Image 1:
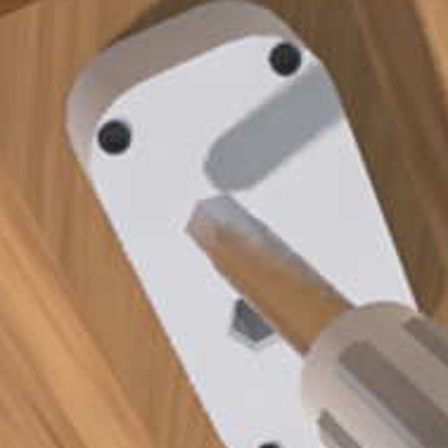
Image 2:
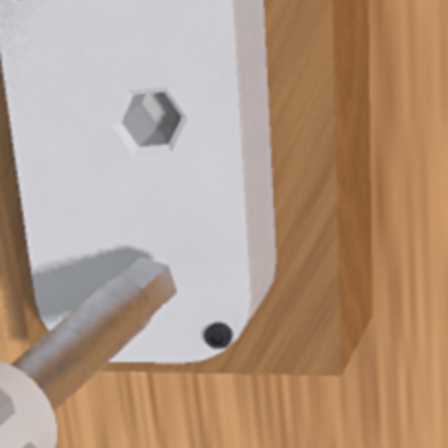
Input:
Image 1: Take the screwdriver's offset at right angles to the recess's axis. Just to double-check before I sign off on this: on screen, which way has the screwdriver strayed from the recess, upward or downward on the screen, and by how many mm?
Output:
Upward, 22 mm
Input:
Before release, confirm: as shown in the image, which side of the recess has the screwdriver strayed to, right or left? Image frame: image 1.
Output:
Left
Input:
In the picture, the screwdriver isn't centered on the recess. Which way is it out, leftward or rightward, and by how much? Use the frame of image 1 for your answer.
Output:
Leftward, 8 mm
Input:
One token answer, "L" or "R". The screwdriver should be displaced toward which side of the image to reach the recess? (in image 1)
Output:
R
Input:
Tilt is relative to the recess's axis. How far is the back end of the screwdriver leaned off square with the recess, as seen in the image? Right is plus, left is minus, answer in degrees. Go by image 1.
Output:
7°
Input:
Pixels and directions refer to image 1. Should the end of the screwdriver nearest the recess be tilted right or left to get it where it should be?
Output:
right
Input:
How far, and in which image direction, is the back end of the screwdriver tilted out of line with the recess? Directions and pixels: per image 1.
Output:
7° to the right
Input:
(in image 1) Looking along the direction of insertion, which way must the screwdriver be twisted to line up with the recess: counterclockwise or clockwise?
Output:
counterclockwise
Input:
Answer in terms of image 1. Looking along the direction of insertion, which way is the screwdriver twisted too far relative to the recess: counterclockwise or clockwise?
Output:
clockwise
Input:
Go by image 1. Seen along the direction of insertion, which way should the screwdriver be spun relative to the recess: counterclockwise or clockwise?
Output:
It should be spun counterclockwise.
